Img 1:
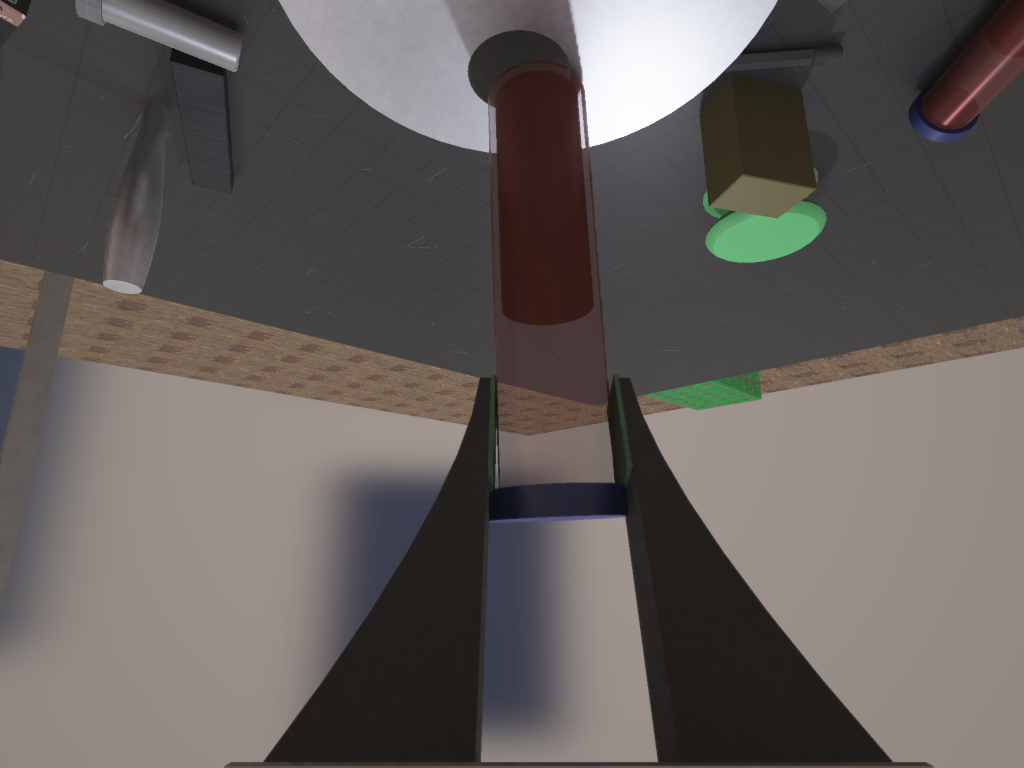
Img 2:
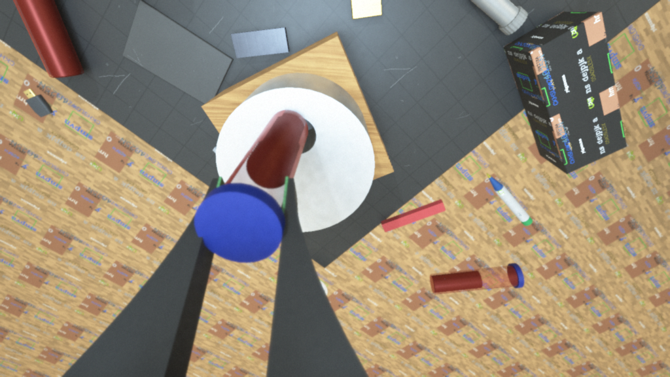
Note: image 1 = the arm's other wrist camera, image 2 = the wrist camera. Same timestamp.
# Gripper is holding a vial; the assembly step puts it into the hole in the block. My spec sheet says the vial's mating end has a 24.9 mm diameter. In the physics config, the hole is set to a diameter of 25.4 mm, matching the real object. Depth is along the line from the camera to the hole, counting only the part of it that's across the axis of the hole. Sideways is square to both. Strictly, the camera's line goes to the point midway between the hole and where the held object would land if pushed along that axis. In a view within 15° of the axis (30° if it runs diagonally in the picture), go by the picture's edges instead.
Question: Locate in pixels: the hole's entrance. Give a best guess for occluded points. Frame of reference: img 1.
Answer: [519, 75]
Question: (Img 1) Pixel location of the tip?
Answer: [536, 97]
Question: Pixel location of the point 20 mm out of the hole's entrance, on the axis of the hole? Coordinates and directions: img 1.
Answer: [519, 144]
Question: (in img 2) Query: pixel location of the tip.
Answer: [288, 128]
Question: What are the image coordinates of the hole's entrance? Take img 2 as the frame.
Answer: [296, 135]
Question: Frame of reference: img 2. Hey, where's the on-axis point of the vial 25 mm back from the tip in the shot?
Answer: [281, 143]
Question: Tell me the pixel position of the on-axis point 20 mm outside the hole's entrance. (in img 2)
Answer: [292, 147]
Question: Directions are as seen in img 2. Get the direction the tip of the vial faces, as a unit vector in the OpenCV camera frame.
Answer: [0.04, -0.49, 0.87]
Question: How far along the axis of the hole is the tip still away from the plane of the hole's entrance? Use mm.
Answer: 1.9 mm
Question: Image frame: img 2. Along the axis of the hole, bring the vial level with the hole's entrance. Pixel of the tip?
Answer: [289, 127]
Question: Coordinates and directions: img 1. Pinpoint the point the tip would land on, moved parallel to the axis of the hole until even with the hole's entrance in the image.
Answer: [536, 91]
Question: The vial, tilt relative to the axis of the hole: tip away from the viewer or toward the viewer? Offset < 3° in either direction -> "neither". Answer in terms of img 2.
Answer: neither
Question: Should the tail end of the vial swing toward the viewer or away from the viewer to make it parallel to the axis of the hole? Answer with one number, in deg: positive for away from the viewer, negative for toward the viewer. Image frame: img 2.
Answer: -1
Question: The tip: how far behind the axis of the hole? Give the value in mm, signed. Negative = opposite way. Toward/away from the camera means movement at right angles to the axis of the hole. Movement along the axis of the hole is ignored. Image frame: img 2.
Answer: -3.4
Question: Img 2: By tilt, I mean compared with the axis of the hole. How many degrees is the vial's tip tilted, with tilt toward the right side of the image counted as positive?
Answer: 2°
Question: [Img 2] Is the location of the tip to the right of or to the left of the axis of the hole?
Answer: Left
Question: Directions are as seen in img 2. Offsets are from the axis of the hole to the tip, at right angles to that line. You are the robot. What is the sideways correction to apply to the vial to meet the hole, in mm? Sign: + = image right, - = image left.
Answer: +6.1 mm
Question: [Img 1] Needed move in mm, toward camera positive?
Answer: 5.5 mm
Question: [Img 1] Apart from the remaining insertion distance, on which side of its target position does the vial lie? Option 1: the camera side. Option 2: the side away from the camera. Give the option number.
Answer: 2
